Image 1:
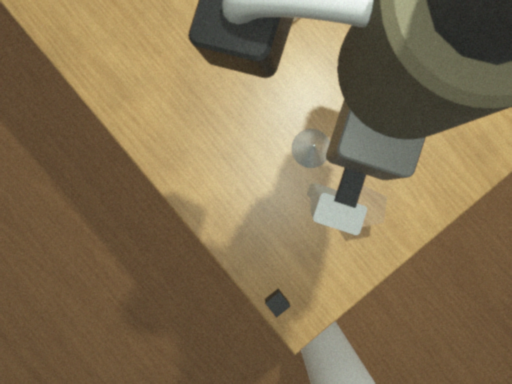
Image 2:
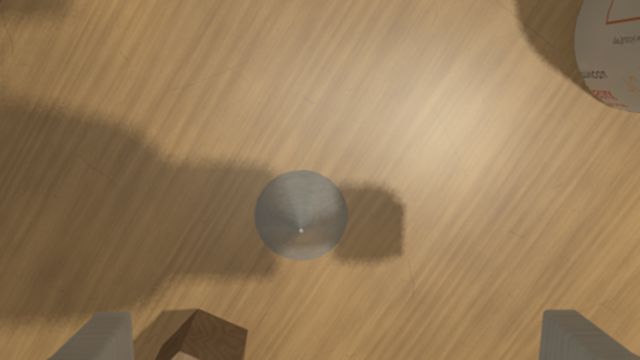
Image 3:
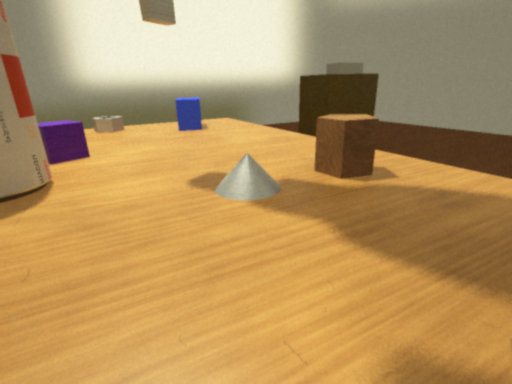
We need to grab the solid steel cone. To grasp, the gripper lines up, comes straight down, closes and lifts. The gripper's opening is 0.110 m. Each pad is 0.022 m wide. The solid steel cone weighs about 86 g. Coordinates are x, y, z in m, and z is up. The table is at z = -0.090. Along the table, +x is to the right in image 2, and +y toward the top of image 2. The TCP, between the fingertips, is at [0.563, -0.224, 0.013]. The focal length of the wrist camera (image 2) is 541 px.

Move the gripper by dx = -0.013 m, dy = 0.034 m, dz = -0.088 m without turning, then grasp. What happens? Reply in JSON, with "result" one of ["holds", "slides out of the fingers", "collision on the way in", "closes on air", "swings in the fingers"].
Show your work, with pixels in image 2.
Open fingertips: [162, 168] and [426, 169]
Their height above the table: 0.015 m
Way in: clear.
Between the pads: nothing. They close 0.006 m to the side of it.
Answer: {"result": "closes on air"}
